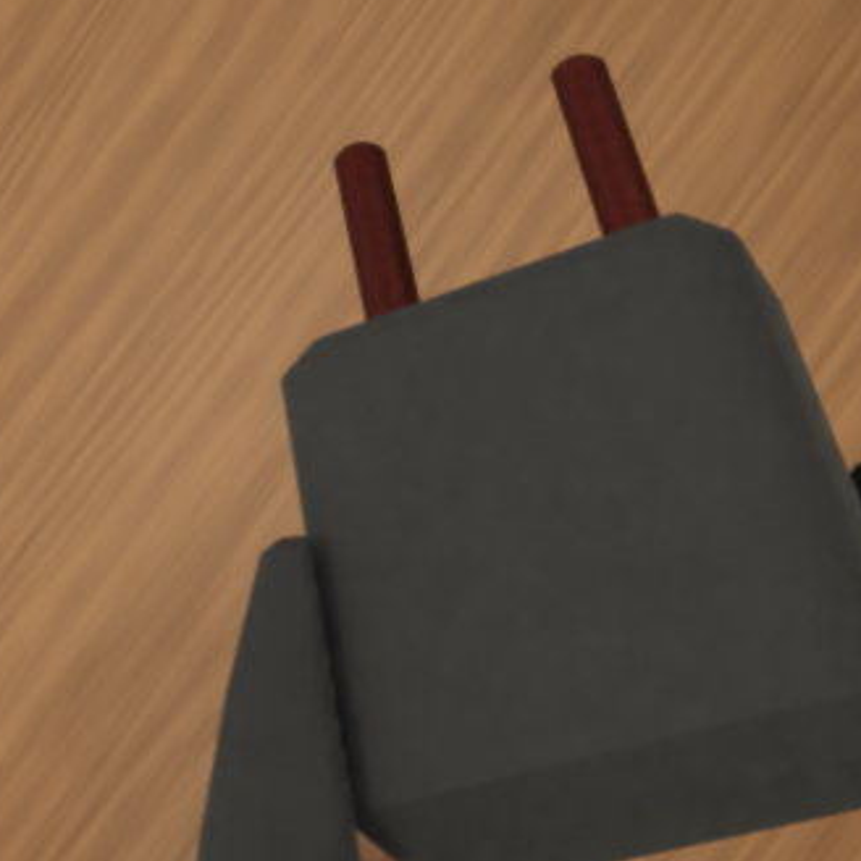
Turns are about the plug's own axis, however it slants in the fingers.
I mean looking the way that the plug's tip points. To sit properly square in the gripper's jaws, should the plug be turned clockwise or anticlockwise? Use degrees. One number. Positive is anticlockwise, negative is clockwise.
-27
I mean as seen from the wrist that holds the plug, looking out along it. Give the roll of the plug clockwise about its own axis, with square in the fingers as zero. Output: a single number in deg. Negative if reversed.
-27
